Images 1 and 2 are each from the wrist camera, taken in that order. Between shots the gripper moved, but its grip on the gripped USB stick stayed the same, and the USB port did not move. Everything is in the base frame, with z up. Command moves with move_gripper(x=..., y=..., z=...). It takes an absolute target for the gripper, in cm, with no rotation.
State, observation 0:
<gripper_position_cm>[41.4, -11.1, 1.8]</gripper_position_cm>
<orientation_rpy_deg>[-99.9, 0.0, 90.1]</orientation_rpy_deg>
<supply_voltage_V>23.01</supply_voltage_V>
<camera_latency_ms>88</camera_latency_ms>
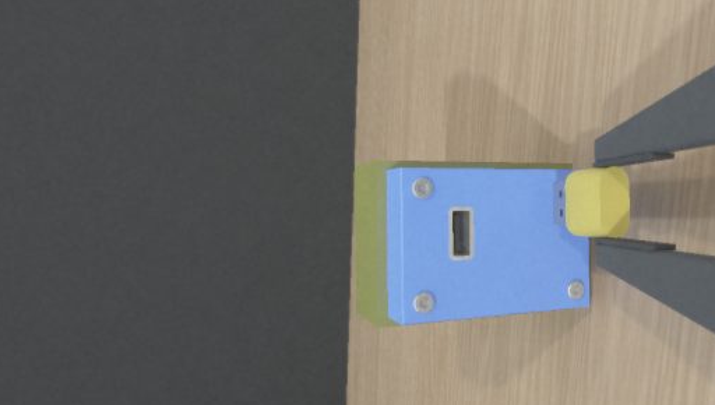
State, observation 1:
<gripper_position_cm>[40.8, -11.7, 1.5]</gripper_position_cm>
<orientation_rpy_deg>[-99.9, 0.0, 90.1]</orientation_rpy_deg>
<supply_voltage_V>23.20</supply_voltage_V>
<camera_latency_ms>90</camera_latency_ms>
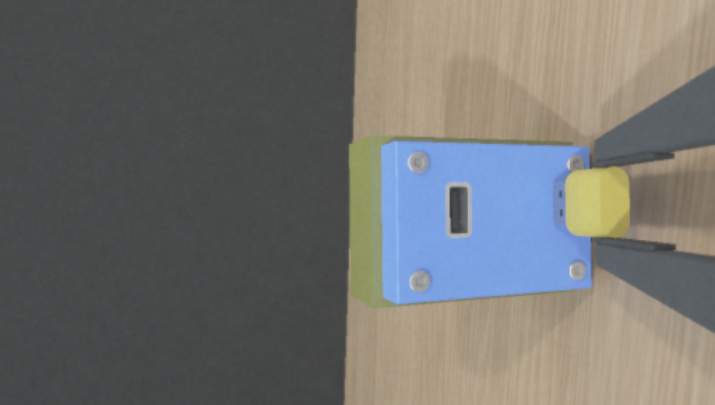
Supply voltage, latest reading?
23.20 V
